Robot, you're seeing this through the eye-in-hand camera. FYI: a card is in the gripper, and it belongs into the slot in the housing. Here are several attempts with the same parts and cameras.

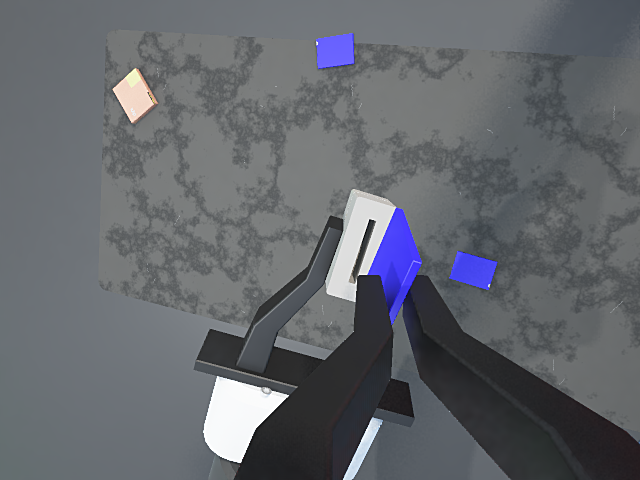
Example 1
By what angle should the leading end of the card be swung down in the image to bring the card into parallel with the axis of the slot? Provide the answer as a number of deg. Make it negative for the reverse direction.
13
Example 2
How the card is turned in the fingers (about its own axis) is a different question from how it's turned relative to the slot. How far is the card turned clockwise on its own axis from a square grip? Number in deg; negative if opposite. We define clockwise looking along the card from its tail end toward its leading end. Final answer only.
19
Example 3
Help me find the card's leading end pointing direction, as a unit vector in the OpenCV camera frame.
[0.03, -0.43, 0.90]
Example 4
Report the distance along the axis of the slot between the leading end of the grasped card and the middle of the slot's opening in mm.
31.0 mm

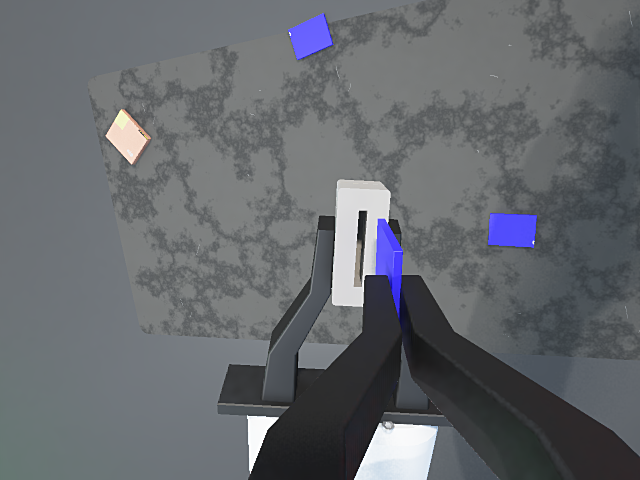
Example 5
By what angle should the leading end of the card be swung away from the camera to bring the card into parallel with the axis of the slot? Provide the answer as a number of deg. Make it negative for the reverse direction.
2
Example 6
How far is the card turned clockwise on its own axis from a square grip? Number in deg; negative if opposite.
1
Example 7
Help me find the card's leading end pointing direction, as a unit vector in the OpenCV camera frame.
[0.01, -0.27, 0.96]
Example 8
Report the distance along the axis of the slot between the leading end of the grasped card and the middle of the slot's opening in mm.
7.5 mm

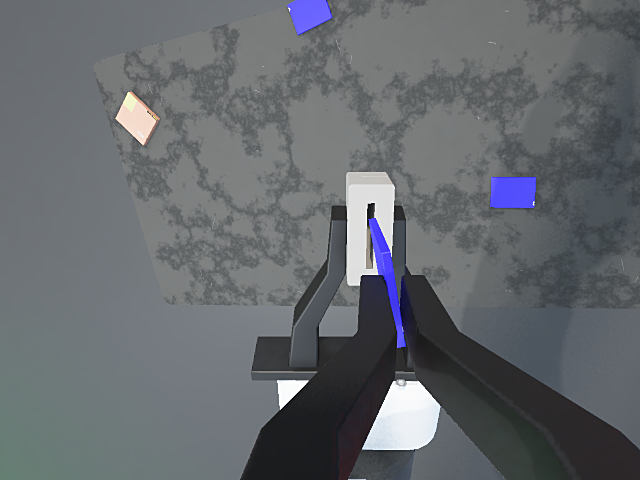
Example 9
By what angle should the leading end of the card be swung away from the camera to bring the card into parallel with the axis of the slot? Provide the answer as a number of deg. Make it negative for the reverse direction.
-2
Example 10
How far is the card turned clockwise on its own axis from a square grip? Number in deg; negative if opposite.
-11
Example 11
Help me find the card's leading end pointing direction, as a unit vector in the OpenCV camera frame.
[0.01, -0.28, 0.96]
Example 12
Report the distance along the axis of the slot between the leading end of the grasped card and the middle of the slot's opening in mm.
28.1 mm
